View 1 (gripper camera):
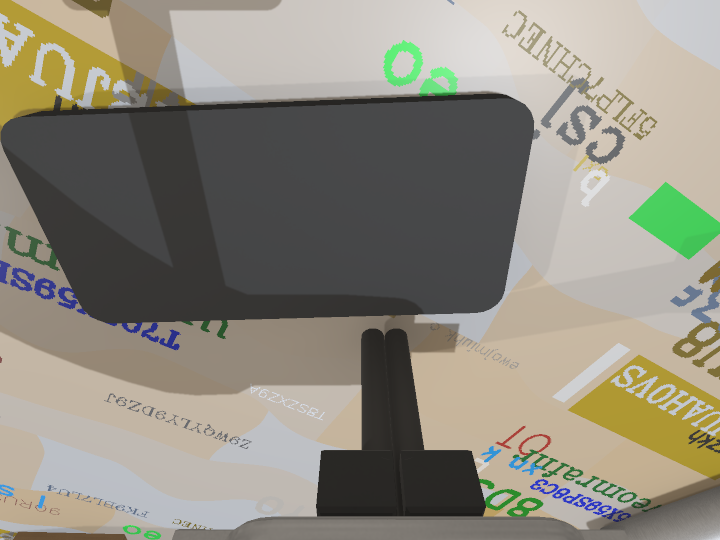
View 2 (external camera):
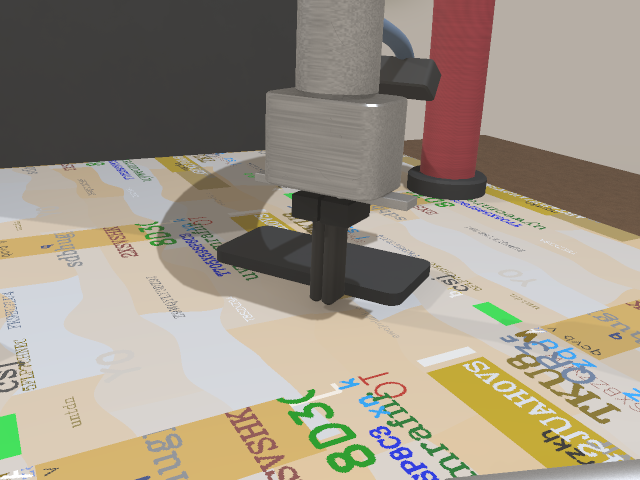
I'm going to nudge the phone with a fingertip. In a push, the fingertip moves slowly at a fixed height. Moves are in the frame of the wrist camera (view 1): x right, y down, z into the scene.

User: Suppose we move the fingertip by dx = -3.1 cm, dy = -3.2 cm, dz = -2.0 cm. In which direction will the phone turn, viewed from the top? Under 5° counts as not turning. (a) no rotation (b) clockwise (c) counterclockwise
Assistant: a
